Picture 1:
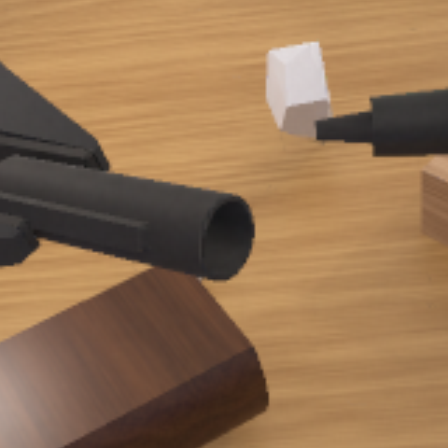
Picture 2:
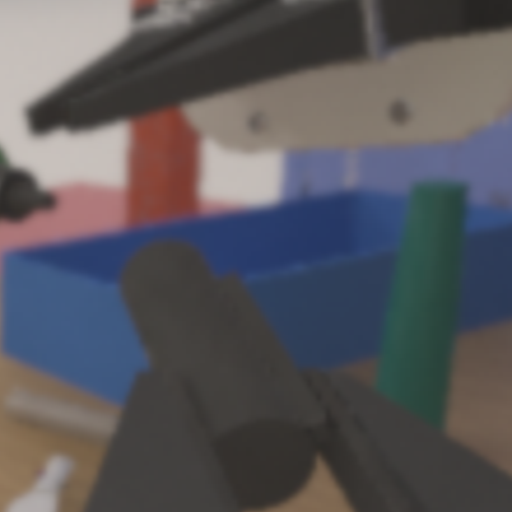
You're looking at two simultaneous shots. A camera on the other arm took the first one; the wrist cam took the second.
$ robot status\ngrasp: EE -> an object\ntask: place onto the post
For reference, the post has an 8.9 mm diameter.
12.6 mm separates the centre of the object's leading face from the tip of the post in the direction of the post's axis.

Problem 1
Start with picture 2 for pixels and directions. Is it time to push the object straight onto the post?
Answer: No. Swing the object's tail end 21° toward the top of the picture and 27° away from the viewer, pivoting on its leading end. Move the object 0.68 cm toward the top of the picture and 1.21 cm toward the viewer. Then guide it straight on.
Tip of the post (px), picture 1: x=316, y=130
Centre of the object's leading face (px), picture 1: x=228, y=238
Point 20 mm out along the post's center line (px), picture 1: x=169, y=139
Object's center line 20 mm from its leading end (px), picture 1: x=122, y=216
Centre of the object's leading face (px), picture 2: x=162, y=278
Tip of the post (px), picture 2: x=51, y=202
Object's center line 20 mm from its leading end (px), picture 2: x=199, y=350
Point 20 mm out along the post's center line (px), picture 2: x=154, y=221
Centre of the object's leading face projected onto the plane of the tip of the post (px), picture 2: x=100, y=262
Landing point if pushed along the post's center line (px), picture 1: x=321, y=233
